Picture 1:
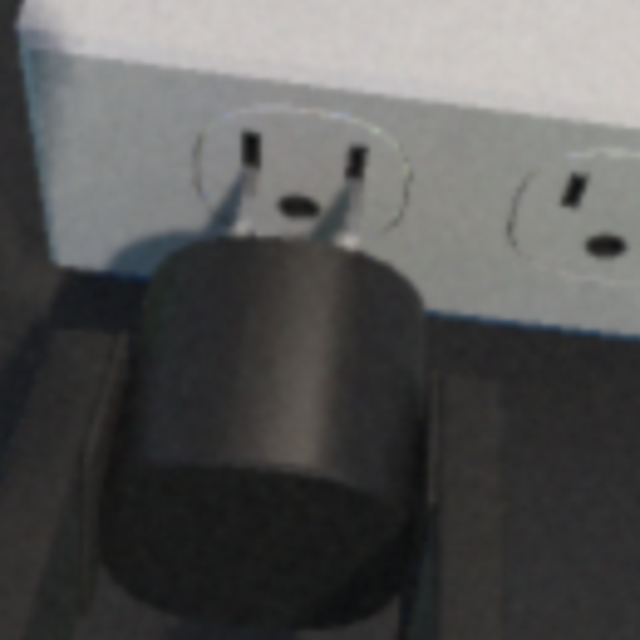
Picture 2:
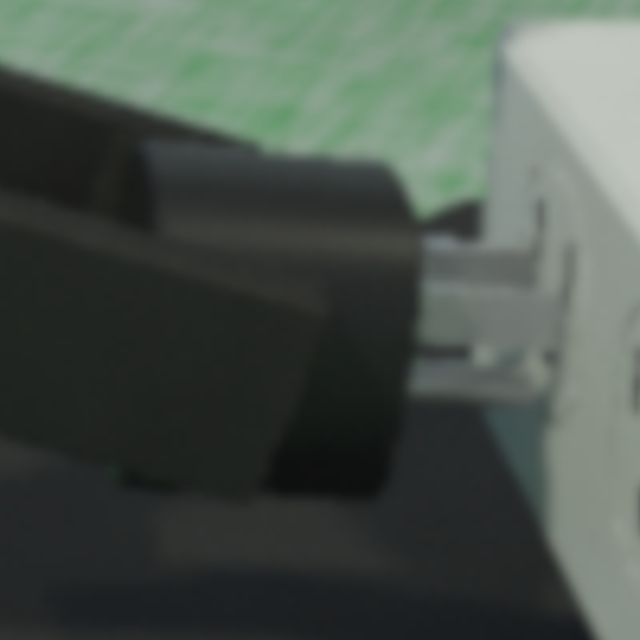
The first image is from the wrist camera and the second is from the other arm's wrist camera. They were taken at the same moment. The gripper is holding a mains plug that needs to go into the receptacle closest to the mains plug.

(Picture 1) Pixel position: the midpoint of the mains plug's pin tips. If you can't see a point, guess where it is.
(301, 213)
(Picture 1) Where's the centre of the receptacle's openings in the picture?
(301, 180)
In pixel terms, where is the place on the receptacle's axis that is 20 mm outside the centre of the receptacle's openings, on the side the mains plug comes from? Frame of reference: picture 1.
(280, 322)
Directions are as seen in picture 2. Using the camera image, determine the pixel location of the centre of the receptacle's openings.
(550, 291)
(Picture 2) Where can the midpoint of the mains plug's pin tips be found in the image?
(538, 340)
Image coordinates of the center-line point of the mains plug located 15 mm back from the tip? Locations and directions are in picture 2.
(408, 332)
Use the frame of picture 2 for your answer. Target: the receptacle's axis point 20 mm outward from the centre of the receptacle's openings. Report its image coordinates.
(372, 296)
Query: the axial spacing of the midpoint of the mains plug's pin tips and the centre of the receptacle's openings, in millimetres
1.0
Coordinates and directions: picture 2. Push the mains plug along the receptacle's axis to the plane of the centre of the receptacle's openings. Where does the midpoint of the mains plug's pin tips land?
(547, 340)
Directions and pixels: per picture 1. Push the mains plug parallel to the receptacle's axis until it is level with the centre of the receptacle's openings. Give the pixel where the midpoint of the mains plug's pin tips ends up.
(302, 207)
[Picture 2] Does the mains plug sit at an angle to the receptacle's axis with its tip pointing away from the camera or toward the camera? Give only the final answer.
Away
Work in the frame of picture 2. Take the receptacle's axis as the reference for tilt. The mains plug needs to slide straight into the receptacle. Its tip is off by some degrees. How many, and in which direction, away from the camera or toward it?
3 degrees, away from the camera.
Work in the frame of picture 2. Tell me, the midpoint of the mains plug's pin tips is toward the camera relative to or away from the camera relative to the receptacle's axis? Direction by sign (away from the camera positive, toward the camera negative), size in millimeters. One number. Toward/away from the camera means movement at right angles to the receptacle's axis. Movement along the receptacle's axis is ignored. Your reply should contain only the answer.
1.9
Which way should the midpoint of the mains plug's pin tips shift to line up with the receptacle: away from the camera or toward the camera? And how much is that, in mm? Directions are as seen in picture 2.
1.9 mm toward
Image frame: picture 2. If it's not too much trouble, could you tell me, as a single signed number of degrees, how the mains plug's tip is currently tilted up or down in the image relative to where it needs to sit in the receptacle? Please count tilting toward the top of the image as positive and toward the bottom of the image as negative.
-5°
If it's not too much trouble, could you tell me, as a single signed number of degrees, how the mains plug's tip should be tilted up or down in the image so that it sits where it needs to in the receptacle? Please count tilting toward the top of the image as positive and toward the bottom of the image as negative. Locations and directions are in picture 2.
+5°
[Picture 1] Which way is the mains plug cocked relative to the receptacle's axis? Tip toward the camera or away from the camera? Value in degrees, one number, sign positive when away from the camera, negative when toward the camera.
6
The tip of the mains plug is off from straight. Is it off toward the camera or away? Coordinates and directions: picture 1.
away
